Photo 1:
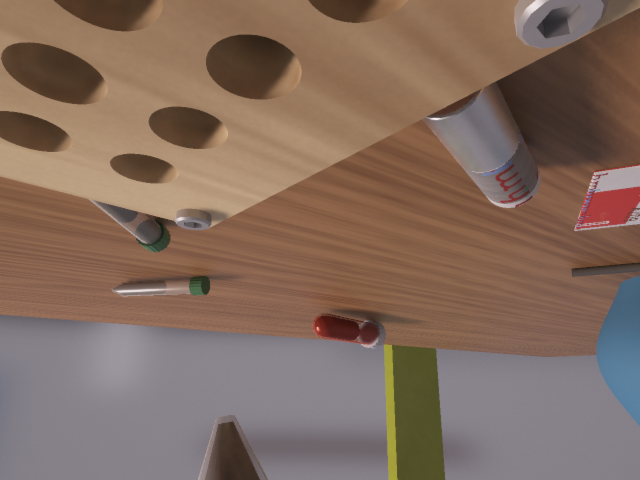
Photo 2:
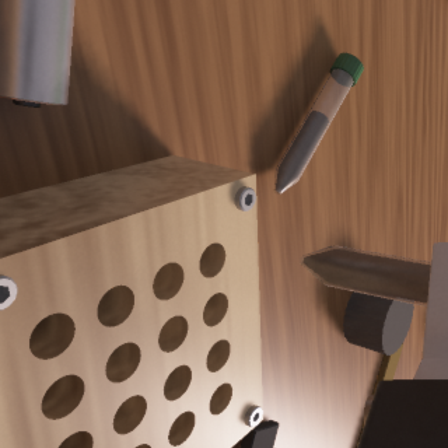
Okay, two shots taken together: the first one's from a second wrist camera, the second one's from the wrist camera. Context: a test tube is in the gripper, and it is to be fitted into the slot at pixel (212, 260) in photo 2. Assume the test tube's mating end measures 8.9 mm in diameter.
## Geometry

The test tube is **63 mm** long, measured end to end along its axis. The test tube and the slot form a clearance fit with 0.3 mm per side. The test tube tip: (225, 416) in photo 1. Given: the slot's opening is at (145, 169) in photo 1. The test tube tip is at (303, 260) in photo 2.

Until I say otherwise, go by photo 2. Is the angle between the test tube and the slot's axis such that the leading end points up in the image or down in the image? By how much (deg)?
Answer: Down, 3 degrees
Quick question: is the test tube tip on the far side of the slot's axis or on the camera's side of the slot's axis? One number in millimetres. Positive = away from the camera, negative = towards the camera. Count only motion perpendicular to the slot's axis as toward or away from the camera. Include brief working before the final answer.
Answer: Photo 2: leading end at (303, 260), slot at (212, 260)
Photo 1: leading end at (225, 416), slot at (145, 169)
Let g be the gap along the axis, d the offset away from photo 2's camera, and s the offset downward in photo 2
s ≈ -6.0 mm
In photo 2 it looks 17.9 mm out along the axis: 0.77 g + 0.63 d + 0.01 s = 17.9
In photo 1 it looks 13.7 mm across the axis (right is positive): -0.74 d - 0.67 s = 13.7
Solving: g = 34.0 mm, d = -13.1 mm
Answer: -13.1
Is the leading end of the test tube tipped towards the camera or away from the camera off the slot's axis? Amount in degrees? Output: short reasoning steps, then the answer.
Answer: Leading end at (303, 260)
30 mm back along its center line: (418, 282)
If it were straight, that would be at (425, 294)
The difference has a component of 8.3 px towards the camera
At about 1.74 px/mm, that's 8.3 / 1.74 = 4.8 mm
Its rear end leans asin(4.8 / 30) = 9° that way, so its leading end points away from the camera
Answer: Away, 9 degrees
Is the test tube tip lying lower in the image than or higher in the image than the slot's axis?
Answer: Higher
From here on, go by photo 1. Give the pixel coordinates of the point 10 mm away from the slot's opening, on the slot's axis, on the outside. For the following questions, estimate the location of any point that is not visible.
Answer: (135, 233)
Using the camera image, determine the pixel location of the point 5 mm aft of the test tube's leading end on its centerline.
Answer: (229, 459)
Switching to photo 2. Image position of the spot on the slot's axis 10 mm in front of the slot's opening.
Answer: (243, 269)
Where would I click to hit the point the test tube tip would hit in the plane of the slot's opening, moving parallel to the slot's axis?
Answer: (185, 227)
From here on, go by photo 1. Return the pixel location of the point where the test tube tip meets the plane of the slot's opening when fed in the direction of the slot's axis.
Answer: (243, 176)
